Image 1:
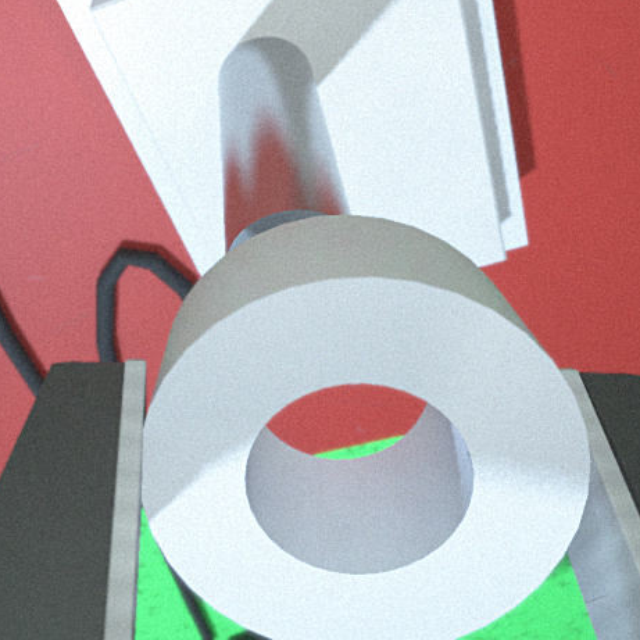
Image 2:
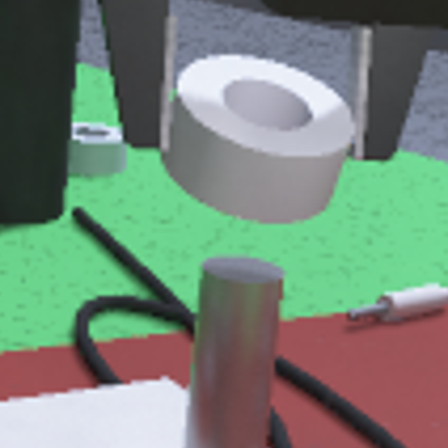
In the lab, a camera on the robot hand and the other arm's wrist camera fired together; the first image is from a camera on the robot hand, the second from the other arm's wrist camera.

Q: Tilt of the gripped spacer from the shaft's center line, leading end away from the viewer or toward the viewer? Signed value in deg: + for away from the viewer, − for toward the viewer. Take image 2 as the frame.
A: 18

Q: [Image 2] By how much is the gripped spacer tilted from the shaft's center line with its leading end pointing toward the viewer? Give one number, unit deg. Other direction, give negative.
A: -18

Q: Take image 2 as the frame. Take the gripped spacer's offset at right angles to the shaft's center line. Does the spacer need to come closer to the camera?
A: No.

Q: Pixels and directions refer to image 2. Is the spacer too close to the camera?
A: Yes.

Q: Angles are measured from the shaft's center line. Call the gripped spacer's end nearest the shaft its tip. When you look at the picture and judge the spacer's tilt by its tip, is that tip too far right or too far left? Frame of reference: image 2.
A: The tip is too far left.

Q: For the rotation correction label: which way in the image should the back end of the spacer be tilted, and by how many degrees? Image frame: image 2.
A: Left, 10°

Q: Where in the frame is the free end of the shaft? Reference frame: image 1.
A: x=293, y=264

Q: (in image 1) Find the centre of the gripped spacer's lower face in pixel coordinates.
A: x=339, y=382

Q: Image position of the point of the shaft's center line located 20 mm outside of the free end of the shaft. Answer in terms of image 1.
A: x=313, y=393

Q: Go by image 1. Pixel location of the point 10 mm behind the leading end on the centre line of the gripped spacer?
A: x=350, y=442

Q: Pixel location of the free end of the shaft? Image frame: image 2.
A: x=243, y=268

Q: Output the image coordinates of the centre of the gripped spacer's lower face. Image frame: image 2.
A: x=246, y=170

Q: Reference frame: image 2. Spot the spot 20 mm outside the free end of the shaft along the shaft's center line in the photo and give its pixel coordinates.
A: x=253, y=171

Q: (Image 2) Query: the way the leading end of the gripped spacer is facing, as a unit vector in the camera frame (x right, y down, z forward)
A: [-0.22, 0.86, 0.47]

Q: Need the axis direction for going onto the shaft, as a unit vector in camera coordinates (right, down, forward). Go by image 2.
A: [-0.09, 0.98, 0.17]

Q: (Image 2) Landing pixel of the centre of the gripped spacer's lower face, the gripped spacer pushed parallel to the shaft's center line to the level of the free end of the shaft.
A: x=235, y=272

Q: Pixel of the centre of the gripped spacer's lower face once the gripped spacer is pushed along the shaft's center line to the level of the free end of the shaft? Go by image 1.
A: x=313, y=246

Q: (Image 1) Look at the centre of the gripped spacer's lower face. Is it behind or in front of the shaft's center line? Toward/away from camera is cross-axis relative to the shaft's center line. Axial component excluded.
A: In front

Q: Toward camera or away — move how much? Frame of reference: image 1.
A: 2.3 mm away from the camera.
